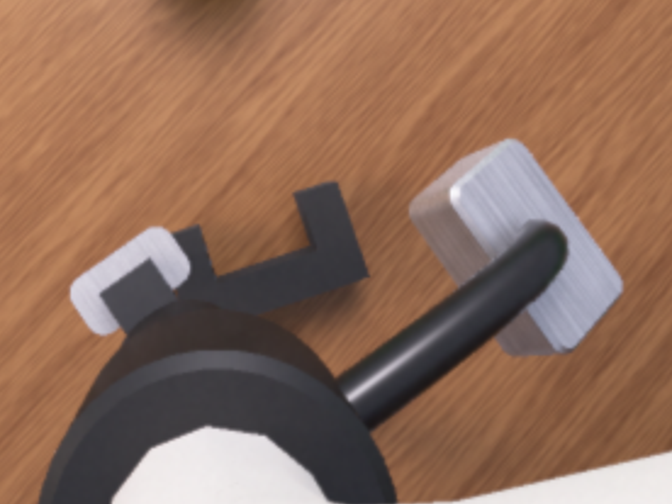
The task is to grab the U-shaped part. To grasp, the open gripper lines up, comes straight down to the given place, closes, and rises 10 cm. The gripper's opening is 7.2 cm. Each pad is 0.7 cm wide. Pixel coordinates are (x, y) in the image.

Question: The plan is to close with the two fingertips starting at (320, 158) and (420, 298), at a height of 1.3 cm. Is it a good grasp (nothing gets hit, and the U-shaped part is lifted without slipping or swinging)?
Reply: No
